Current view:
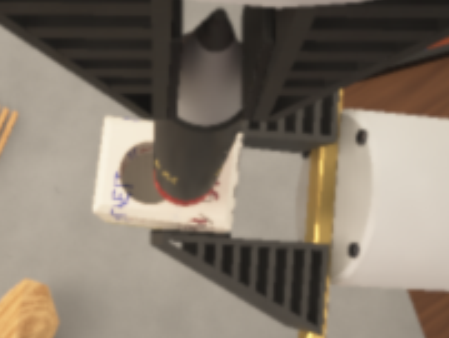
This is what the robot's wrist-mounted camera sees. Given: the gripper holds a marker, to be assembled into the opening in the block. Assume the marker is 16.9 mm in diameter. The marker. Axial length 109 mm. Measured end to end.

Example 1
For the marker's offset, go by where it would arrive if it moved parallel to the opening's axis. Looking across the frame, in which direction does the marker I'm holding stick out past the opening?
To the right.
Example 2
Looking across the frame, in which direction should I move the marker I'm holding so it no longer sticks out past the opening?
To the left.
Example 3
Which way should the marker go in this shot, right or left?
It should go left.
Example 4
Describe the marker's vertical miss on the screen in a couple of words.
Too far down
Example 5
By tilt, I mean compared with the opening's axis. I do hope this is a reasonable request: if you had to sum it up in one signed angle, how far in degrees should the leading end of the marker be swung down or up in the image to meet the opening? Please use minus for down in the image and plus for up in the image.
+4°
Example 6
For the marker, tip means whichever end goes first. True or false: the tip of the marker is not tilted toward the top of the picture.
True
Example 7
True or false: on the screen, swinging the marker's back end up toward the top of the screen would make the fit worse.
True
